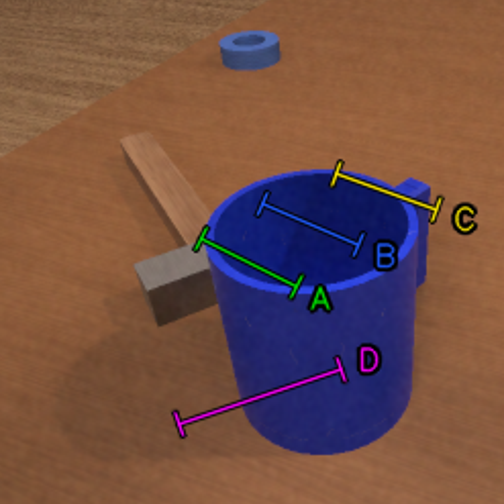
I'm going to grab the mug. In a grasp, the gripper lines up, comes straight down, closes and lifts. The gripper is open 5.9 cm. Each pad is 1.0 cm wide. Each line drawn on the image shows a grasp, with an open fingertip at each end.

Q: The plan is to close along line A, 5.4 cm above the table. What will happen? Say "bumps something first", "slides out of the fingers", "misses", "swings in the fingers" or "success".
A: success
